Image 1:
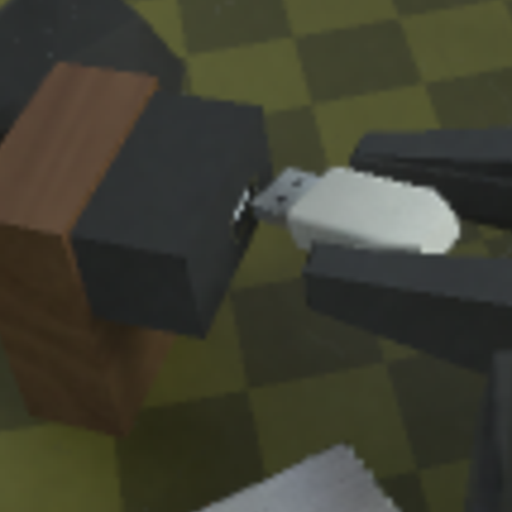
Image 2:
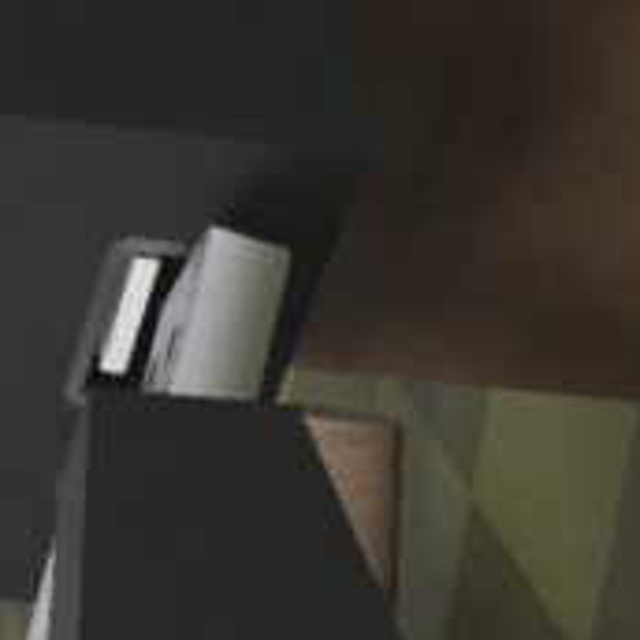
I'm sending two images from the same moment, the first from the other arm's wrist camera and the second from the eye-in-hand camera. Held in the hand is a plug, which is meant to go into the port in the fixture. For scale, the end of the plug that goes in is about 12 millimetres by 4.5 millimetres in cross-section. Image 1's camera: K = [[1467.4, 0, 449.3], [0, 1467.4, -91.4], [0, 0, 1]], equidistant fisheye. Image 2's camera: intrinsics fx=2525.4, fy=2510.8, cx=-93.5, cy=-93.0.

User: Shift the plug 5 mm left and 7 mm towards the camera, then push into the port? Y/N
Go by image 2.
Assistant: No. That move goes the wrong way. Tilt the plug's rear end 19° right and 17° towards the camera, pivoting on its tip. Shift the plug 5 mm left and 7 mm away from the camera. Then push it straight in.
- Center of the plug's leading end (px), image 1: (272, 194)
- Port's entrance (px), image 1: (245, 209)
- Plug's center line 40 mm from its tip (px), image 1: (429, 237)
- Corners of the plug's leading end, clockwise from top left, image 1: (249, 203), (287, 167), (294, 184), (256, 221)
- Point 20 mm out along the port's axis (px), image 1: (343, 225)
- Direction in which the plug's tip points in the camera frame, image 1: [-0.79, -0.07, 0.61]
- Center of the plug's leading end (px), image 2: (226, 276)
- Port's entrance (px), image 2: (146, 329)
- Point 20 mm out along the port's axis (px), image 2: (175, 633)
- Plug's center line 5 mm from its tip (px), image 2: (205, 361)
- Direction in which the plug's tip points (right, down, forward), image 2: [0.28, -0.82, 0.50]
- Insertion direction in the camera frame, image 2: [0.00, -0.64, 0.77]
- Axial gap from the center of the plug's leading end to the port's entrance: 3 mm
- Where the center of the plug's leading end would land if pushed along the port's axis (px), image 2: (221, 240)
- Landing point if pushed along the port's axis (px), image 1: (259, 192)
